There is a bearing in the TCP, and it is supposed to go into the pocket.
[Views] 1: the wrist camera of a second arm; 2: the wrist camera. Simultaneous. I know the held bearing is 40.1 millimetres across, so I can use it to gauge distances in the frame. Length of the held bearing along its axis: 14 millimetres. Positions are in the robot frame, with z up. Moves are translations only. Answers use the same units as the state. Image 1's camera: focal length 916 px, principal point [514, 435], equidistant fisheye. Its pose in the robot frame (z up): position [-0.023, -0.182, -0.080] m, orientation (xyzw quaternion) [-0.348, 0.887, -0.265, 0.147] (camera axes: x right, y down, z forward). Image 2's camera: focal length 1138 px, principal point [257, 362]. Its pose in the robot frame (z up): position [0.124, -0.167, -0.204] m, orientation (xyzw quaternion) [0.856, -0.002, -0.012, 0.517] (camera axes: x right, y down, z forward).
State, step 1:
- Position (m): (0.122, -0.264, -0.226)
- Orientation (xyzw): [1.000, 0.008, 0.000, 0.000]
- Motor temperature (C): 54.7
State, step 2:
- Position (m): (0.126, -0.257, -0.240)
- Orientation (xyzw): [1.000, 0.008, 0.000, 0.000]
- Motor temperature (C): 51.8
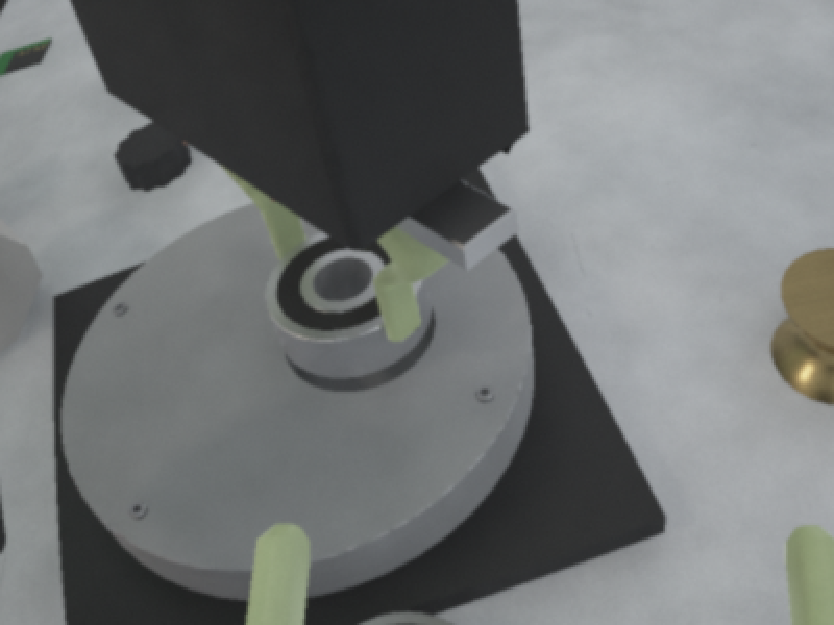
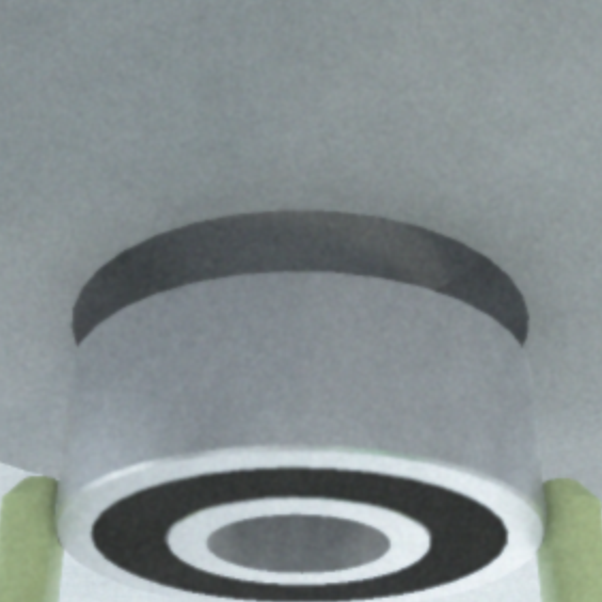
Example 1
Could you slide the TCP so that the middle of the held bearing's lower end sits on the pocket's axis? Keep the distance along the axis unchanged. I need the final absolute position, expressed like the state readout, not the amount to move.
(0.126, -0.257, -0.240)
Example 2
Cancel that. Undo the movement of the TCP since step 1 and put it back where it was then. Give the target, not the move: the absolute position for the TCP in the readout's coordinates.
(0.122, -0.264, -0.226)
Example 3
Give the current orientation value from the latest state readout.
[1.000, 0.008, 0.000, 0.000]
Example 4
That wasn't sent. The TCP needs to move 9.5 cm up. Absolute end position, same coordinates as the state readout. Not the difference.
(0.126, -0.257, -0.145)
